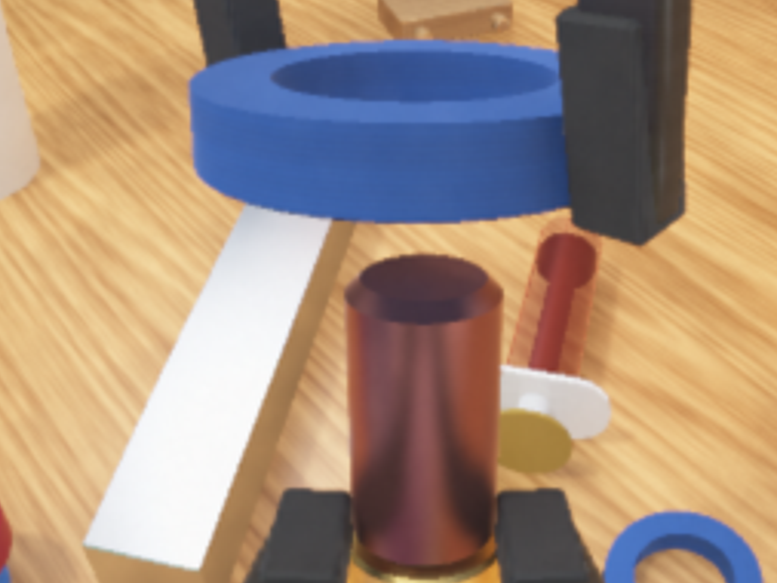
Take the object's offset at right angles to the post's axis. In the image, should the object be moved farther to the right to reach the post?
Yes
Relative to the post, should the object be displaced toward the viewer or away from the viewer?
Toward the viewer
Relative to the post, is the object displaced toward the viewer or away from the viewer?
Away from the viewer
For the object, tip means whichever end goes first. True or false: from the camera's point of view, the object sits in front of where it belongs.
False
